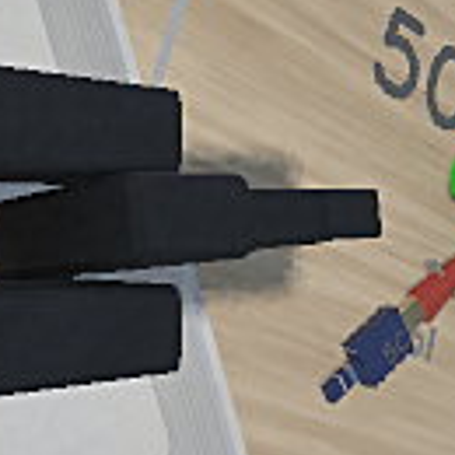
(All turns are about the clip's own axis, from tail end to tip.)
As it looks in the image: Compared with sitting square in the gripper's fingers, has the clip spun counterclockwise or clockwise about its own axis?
Counterclockwise
